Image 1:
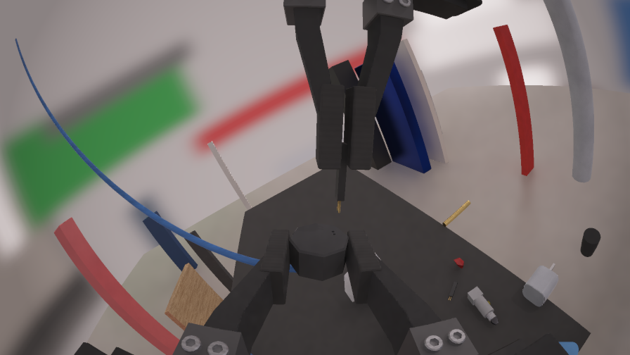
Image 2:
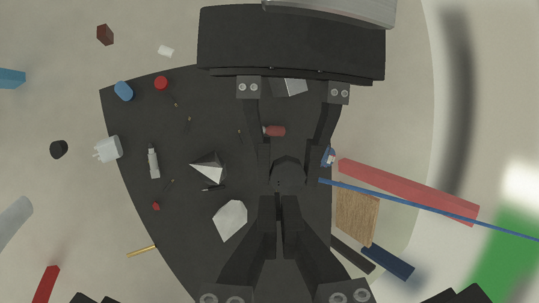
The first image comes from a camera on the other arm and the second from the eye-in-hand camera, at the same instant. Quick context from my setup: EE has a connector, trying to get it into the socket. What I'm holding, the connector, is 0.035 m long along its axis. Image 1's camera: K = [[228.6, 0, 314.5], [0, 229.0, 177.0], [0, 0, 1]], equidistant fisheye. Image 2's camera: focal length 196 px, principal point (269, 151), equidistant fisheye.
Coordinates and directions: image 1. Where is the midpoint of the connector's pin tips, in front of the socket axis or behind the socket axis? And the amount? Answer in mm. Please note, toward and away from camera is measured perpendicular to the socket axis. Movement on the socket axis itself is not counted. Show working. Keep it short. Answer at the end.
Image 1: tip at (338, 211), socket at (333, 232)
Image 2: tip at (276, 191), socket at (278, 183)
Let g be the gap along the axis, d the offset away from image 1's camera, and s the offset to the right in image 1
s ≈ 1.7 mm
In image 1 it looks 11.0 mm out along the axis: 0.85 g + 0.52 d = 11.0
In image 2 it looks 5.9 mm out along the axis: 0.42 g + 0.87 d - 0.25 s = 5.9
Solving: g = 12.1 mm, d = 1.5 mm
=> behind, 1.5 mm
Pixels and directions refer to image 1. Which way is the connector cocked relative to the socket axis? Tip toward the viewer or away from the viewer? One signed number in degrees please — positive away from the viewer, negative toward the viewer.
0
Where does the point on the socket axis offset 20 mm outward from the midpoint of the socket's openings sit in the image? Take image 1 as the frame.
(335, 197)
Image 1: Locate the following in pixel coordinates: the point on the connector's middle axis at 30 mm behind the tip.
(342, 153)
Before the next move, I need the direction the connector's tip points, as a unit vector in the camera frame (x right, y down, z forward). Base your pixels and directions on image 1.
[-0.03, 0.95, 0.31]
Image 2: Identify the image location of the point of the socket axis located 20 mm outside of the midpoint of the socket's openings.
(279, 194)
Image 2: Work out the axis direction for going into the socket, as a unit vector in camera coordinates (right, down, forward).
[0.00, -0.26, 0.96]
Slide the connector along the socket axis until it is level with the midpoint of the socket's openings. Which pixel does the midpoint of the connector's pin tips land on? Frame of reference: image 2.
(276, 184)
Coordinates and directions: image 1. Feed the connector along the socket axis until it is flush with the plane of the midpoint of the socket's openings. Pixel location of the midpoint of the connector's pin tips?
(336, 231)
